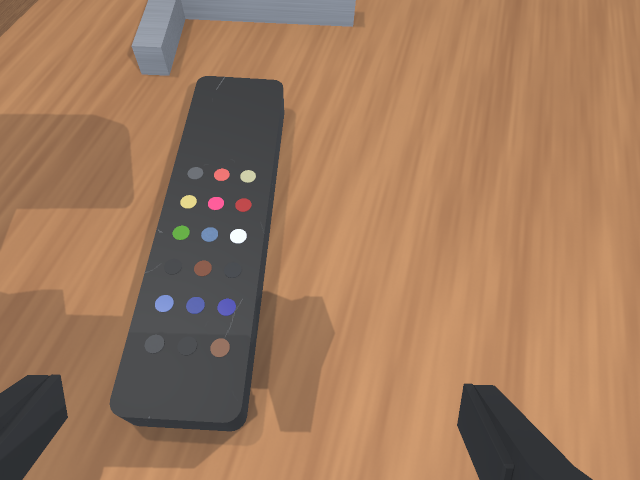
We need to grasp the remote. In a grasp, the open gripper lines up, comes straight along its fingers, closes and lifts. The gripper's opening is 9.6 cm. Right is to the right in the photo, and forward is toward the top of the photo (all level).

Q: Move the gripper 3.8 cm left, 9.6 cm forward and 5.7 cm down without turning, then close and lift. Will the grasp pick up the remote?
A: Yes.

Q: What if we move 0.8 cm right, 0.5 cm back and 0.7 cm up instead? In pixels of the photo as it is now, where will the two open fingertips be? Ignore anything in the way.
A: (79, 413) and (505, 422)

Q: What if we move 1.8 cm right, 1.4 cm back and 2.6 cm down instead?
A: (157, 470) and (503, 476)

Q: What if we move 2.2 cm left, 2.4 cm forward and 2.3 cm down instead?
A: (48, 331) and (357, 338)
